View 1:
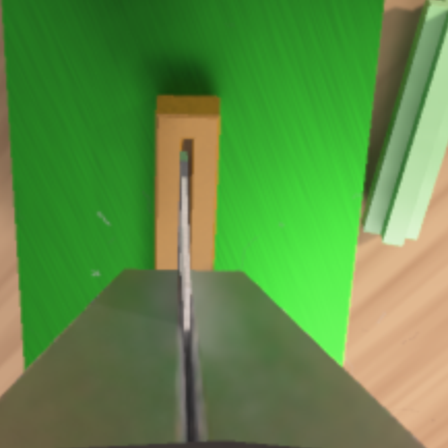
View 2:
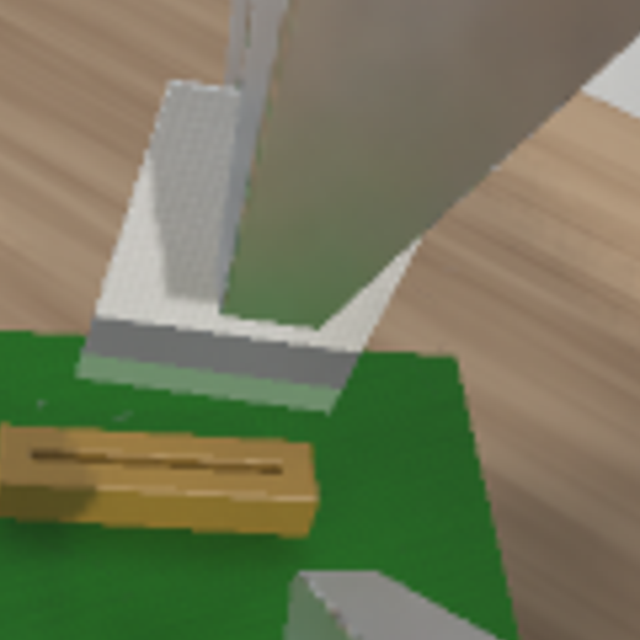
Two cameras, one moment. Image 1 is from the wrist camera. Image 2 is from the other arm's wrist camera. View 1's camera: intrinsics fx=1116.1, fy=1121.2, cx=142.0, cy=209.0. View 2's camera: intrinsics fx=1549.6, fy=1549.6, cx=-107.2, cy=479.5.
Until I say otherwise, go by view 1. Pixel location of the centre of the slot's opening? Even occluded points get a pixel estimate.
x=185, y=227
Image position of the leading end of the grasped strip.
x=181, y=247
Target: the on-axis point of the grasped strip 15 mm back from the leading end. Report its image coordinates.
x=182, y=296
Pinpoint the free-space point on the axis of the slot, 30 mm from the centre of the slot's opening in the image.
x=180, y=344
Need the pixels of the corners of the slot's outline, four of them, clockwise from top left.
x=182, y=139, x=192, y=140, x=187, y=308, x=178, y=307
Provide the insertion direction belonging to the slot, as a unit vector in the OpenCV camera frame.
[0.05, -0.50, 0.87]
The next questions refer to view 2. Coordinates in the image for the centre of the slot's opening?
x=156, y=460
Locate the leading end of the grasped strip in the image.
x=203, y=391
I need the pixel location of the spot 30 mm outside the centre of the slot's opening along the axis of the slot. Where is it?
x=195, y=276
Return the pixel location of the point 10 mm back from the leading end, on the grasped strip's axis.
x=228, y=332
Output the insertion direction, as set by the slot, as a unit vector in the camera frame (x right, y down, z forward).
[-0.01, 0.64, 0.77]
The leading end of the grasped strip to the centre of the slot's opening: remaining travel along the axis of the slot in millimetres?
12 mm
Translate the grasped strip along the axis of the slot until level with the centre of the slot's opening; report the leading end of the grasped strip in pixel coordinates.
x=187, y=459
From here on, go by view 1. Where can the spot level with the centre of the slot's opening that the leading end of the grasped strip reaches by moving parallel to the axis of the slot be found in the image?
x=182, y=206
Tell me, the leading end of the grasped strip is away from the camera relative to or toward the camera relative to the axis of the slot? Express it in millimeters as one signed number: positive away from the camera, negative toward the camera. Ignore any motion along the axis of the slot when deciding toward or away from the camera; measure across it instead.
-4
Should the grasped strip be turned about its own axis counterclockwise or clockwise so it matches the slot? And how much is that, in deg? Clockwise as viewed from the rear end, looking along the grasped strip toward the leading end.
0°
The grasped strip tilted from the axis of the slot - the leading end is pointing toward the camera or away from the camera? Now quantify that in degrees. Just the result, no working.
away, 7°
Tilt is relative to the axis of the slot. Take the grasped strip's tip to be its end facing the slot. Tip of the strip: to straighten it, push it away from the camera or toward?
Toward
